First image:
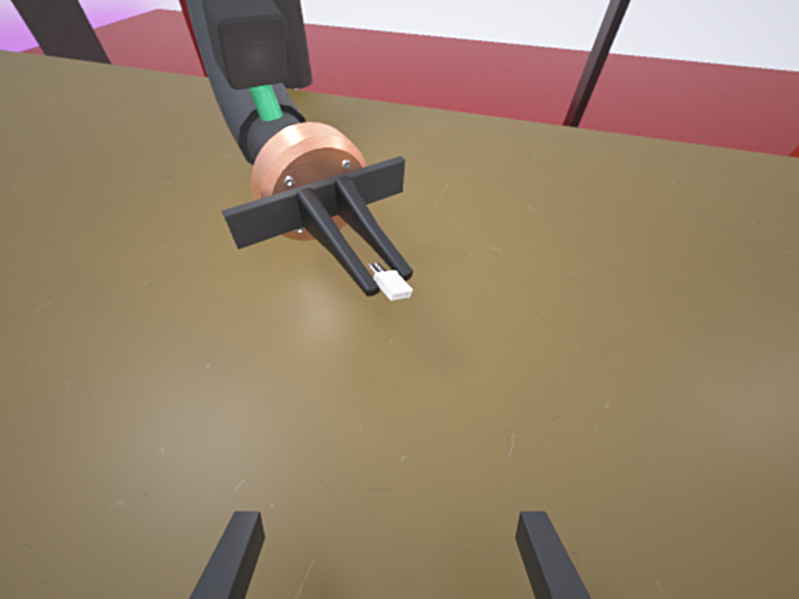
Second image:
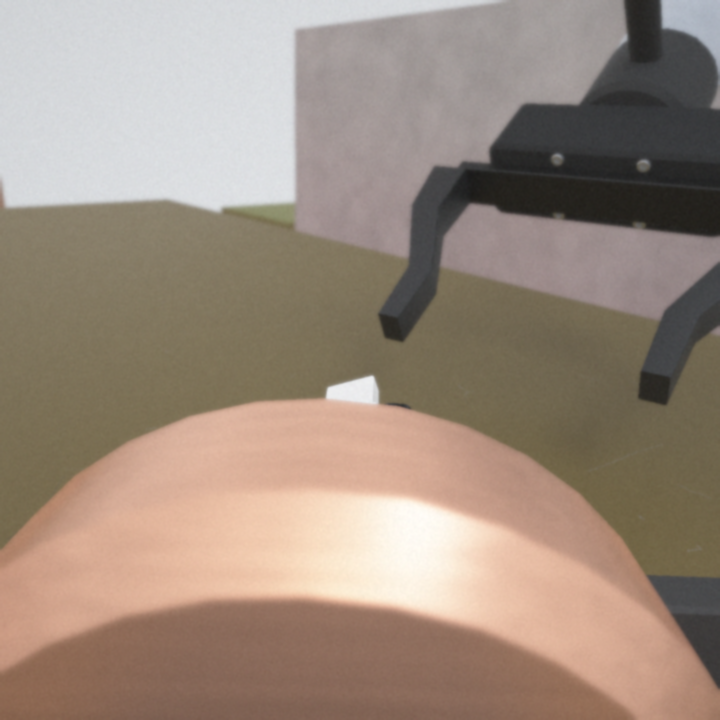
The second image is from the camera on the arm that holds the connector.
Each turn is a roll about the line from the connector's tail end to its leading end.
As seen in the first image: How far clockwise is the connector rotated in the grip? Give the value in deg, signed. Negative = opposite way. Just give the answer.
+19

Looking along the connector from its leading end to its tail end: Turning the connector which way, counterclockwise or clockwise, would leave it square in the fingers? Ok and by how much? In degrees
19° counterclockwise

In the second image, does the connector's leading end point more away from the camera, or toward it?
away

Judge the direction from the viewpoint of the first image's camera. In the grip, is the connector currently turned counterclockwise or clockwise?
clockwise

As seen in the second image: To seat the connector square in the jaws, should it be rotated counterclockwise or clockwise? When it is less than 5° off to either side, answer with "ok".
clockwise
